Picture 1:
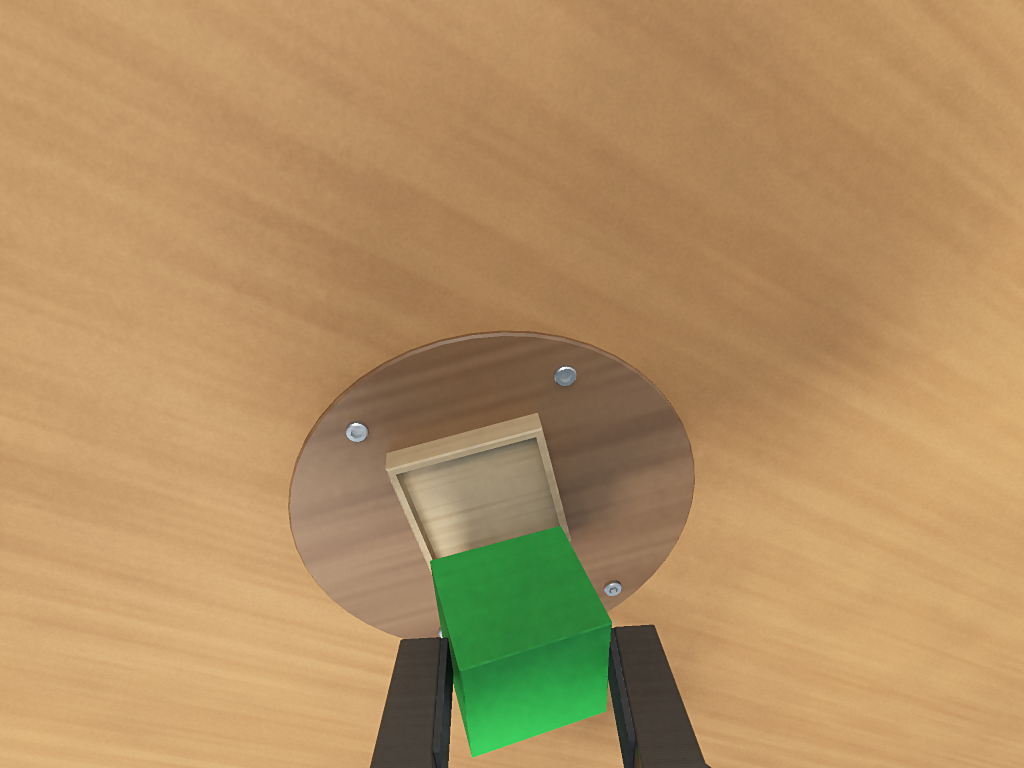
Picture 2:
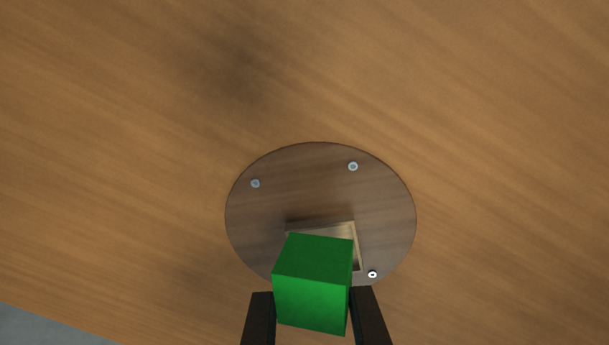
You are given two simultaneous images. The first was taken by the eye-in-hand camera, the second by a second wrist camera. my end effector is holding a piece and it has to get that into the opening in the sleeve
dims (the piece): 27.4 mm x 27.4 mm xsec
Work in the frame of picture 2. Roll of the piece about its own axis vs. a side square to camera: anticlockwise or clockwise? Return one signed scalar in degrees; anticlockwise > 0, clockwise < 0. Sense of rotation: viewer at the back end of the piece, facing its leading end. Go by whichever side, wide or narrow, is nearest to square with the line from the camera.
13
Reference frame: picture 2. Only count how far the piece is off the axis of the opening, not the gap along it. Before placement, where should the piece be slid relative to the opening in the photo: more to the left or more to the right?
It should be slid more to the right.
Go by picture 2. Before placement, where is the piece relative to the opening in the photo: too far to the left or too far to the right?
It's too far to the left.
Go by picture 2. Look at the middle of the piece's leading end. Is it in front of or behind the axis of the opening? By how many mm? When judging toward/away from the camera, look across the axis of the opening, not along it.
9.5 mm in front
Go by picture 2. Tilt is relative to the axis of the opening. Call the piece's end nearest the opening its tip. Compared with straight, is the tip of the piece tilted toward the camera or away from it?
The tip is tilted 2° away from the camera.
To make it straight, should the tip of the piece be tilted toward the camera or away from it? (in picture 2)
The tip should be tilted 2° toward the camera.
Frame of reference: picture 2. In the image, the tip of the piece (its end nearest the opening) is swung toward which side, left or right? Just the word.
right
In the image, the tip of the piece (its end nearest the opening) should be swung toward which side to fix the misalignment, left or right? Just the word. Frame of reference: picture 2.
left
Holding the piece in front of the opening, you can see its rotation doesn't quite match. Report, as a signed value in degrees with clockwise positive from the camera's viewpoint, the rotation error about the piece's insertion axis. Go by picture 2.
+10 degrees
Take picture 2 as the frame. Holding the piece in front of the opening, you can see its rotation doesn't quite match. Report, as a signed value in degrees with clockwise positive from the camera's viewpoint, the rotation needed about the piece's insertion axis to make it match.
-10 degrees
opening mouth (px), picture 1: (484, 508)
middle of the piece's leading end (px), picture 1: (500, 587)
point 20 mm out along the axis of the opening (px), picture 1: (492, 576)
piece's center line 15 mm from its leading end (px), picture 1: (522, 646)
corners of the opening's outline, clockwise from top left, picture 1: (395, 474), (536, 437), (563, 539), (437, 572)
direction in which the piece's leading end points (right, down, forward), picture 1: [-0.30, -0.50, 0.81]
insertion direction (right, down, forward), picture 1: [-0.12, -0.50, 0.86]
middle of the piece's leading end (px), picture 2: (321, 259)
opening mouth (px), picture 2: (325, 252)
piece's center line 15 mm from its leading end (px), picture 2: (314, 285)
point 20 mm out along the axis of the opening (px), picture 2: (325, 284)
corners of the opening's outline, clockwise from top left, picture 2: (288, 233), (351, 224), (360, 270), (303, 277)
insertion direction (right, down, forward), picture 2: [0.07, -0.48, 0.87]
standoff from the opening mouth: 14.5 mm
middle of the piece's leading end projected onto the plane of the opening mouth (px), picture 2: (322, 237)
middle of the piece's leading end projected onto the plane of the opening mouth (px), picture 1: (493, 539)
